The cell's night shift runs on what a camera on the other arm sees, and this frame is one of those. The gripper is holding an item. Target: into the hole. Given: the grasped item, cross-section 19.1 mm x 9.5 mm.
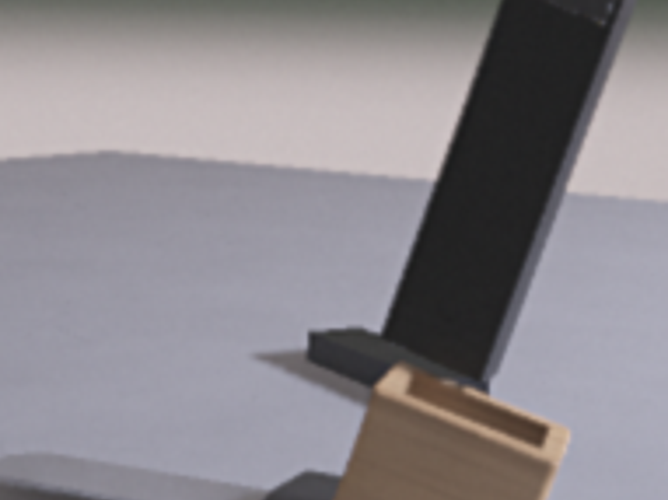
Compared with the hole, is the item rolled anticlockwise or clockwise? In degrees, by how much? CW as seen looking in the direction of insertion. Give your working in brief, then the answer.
Across its tip, its midline runs from [387, 335] to [488, 380]
Matched to the hole, that would run from [385, 336] to [490, 378]
So it's rolled about 9° clockwise
=> 9 degrees clockwise
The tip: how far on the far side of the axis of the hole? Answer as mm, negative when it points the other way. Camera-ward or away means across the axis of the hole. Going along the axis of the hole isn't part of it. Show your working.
Tip at [437, 357], hole at [475, 409]
Gap along the axis ≈ 2.5 mm
Pushed straight in, it lands at [432, 371]
Its miss has a component of 20.4 px further from the camera
Scale that way ≈ 1.64 px/mm
Offset = 20.4 / 1.64 = 12.4 mm
=> +12.4
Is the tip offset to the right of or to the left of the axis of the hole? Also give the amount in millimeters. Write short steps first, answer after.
Tip at [437, 357], hole at [475, 409]
Gap along the axis ≈ 2.5 mm
Pushed straight in, it lands at [432, 371]
Its miss has a component of 53.2 px to the left
Scale that way ≈ 6.11 px/mm
Offset = 53.2 / 6.11 = 8.7 mm
=> 8.7 mm left
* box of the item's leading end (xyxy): [378, 332, 496, 383]
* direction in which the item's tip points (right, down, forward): [-0.33, 0.93, 0.12]
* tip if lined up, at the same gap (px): [480, 394]
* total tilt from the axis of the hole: 2 degrees
